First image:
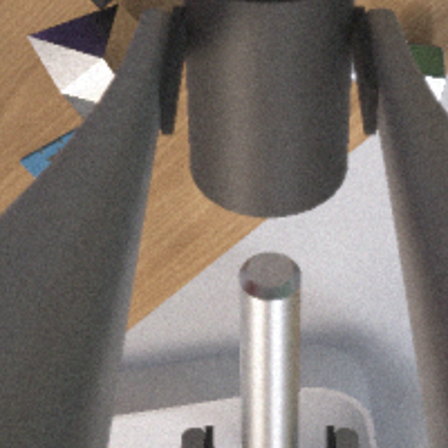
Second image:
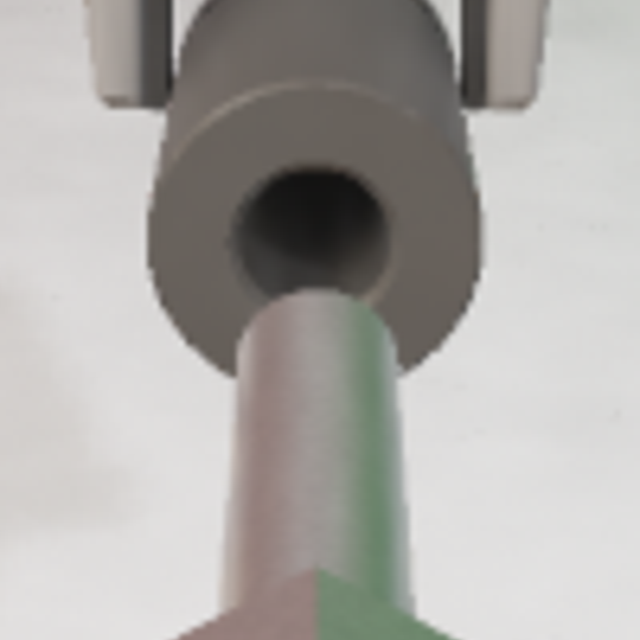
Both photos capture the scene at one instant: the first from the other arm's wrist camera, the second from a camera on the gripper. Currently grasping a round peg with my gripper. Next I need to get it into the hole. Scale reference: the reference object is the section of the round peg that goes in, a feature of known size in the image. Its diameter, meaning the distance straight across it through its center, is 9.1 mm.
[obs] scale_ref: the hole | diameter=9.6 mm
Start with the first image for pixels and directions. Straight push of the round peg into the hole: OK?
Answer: Yes. It's lined up and straight, so slide it straight in.
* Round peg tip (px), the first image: (270, 269)
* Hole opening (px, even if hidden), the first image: (268, 162)
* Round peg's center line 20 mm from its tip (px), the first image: (270, 368)
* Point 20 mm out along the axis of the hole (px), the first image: (268, 273)
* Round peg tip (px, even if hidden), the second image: (317, 357)
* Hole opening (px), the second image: (315, 244)
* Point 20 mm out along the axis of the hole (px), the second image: (314, 361)
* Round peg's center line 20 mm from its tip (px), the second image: (316, 504)
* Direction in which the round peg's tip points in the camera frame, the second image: [0.00, -0.35, 0.94]
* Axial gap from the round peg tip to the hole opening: 19 mm
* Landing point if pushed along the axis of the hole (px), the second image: (318, 246)
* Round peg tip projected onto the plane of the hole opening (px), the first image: (270, 162)
